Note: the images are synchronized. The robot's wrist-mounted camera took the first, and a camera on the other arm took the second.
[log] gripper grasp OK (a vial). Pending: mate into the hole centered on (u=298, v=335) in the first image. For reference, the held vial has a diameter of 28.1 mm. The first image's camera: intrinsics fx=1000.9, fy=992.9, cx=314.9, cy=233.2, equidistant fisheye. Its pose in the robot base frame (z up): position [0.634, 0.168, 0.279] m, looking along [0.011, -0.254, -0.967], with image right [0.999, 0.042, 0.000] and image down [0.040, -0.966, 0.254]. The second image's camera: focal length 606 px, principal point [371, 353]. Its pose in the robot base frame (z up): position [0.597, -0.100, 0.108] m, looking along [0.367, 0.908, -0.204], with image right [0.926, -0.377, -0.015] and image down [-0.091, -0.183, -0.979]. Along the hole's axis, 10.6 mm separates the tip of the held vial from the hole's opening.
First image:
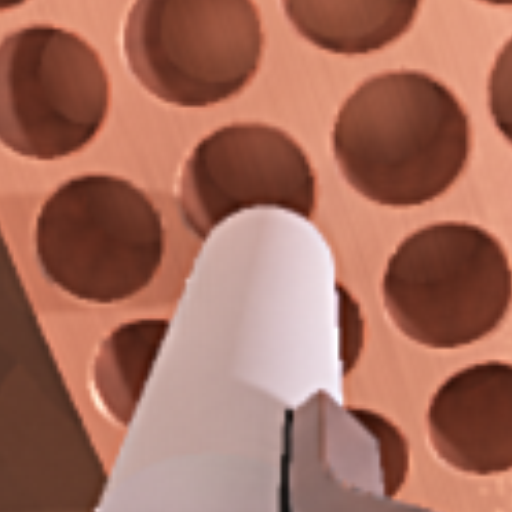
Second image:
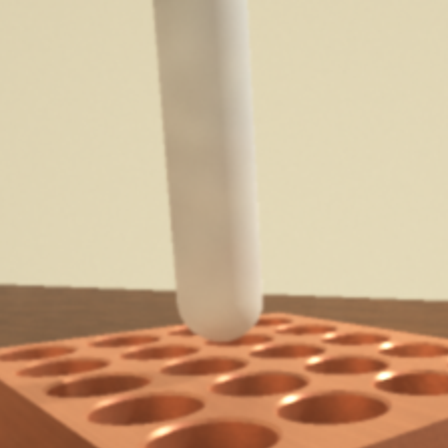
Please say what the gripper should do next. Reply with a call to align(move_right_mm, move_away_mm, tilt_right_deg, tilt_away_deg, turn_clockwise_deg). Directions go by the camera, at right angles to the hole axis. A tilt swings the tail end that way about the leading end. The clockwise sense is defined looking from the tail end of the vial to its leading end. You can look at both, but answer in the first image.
align(8.5, 21.7, 0, 0, 0)
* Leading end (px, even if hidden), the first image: [268, 256]
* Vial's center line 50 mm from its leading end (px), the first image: [254, 337]
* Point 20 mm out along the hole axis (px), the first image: [297, 368]
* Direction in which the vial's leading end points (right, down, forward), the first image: [0.00, -0.25, 0.97]
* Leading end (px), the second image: [223, 340]
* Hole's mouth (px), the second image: [259, 382]
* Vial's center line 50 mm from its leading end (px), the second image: [213, 189]
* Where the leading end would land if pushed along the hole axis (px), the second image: [225, 370]
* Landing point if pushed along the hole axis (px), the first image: [270, 243]
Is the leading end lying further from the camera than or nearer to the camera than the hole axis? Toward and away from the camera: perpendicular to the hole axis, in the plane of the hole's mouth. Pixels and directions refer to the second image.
Further
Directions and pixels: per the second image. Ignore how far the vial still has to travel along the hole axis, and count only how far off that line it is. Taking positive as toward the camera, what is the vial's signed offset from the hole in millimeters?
-20.6 mm
